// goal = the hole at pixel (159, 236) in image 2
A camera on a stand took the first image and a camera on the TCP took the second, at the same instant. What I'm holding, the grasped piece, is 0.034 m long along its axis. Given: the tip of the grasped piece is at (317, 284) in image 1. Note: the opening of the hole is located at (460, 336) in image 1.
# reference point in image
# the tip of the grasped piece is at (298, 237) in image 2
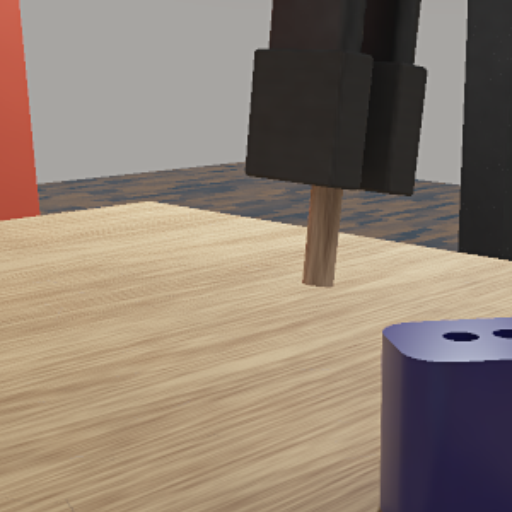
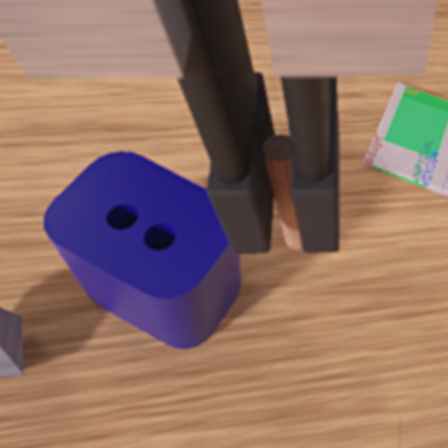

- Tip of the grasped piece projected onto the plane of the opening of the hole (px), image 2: (294, 264)
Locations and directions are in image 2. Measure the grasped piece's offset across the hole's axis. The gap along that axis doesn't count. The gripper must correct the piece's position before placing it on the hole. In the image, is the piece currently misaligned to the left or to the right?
To the right
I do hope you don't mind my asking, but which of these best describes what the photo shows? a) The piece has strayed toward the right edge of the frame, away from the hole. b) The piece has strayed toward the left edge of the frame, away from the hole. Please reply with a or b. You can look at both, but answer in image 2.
a
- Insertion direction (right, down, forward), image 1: [-0.02, 0.93, 0.37]
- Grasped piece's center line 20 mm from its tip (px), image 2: (288, 191)
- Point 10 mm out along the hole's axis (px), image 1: (462, 288)
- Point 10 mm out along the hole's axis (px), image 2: (153, 216)
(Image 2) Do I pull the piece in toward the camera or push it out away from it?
Push it out away from the camera, 12 mm.
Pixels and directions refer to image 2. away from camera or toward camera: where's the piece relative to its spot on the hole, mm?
toward camera, 12 mm
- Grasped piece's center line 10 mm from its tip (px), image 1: (323, 230)
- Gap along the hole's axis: 14 mm
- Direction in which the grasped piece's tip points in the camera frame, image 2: [0.00, 0.51, 0.86]
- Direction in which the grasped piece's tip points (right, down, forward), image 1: [-0.12, 0.96, 0.25]
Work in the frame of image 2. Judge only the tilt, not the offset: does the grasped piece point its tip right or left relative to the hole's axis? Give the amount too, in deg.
9° right
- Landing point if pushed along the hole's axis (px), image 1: (318, 358)
